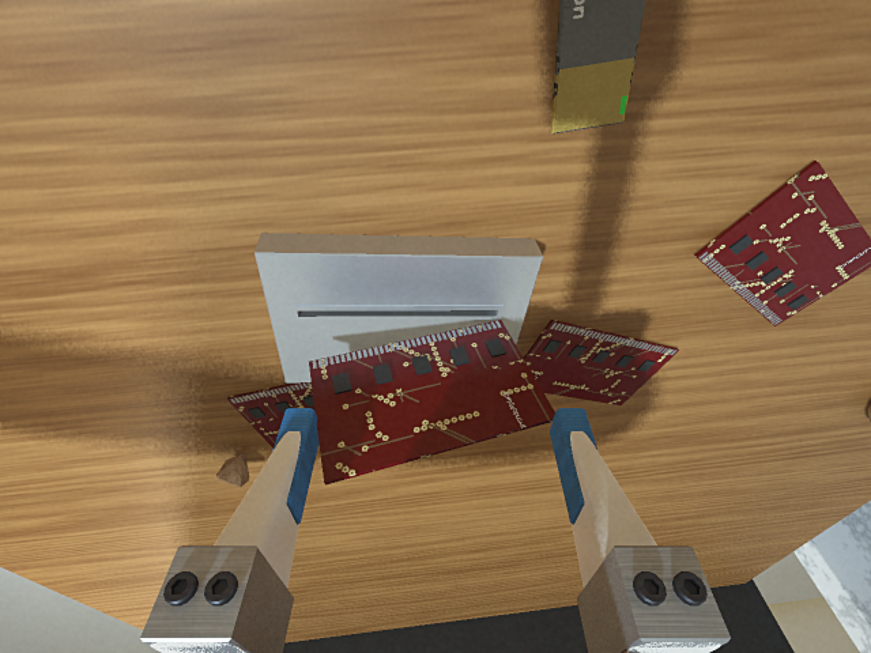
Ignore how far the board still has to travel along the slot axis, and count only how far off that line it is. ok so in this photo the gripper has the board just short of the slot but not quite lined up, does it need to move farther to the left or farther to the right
farther to the left
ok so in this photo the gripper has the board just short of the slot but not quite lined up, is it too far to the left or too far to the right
too far to the right
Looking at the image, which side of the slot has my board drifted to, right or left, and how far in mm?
Right, 2.6 mm
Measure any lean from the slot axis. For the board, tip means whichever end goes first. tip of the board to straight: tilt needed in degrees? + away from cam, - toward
+2.2°
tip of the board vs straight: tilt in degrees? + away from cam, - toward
-2.2°
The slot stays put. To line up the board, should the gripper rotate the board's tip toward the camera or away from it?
Rotate the tip 2.2° away from the camera.
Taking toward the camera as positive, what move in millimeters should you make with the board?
6.6 mm
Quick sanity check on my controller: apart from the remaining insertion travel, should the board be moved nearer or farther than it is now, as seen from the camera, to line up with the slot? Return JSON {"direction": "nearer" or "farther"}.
{"direction": "nearer"}
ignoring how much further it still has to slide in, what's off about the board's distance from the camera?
it's too far
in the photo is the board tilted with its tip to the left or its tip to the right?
left
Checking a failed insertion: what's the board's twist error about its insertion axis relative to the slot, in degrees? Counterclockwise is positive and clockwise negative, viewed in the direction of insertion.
4.8°
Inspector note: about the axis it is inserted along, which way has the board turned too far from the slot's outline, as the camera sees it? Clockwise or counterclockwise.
counterclockwise
